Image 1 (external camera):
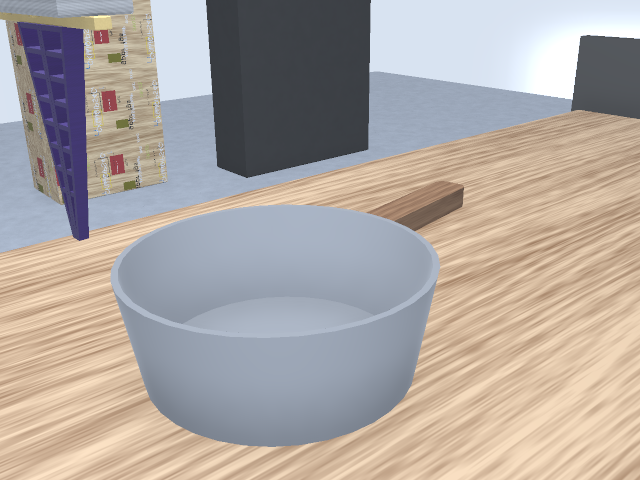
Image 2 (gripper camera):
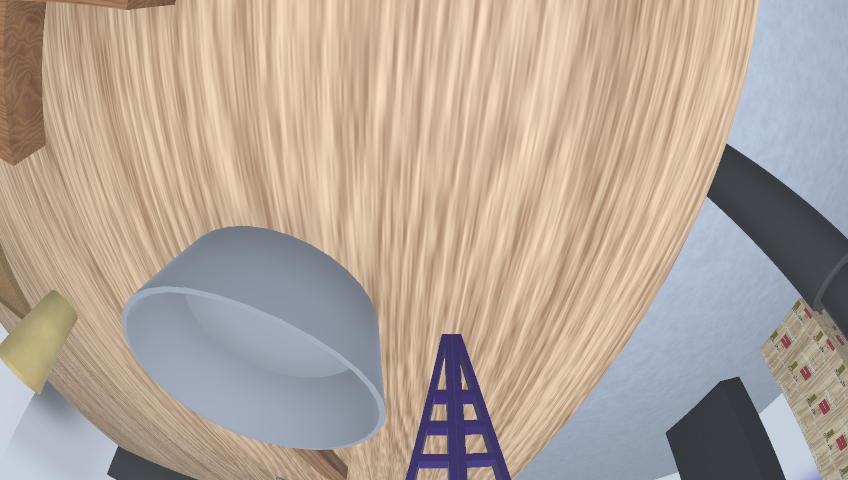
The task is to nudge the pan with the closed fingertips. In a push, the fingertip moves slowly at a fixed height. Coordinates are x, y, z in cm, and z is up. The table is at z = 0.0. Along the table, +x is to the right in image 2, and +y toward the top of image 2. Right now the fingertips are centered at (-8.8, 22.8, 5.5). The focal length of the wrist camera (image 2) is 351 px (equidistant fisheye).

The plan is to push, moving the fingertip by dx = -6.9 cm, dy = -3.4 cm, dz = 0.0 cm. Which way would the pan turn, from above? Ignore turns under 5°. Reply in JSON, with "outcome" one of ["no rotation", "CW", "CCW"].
{"outcome": "no rotation"}

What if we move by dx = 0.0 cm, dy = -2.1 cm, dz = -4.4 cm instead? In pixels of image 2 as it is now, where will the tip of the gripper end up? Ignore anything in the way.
(445, 299)

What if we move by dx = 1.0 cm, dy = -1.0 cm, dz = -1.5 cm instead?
(470, 326)

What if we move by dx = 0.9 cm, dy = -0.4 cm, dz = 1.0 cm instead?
(474, 363)

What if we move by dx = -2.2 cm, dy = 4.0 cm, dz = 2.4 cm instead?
(385, 316)

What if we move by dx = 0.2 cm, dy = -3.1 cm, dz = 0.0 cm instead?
(450, 377)

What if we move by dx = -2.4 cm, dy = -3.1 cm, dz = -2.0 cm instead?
(399, 345)

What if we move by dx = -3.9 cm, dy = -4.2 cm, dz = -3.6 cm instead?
(378, 333)
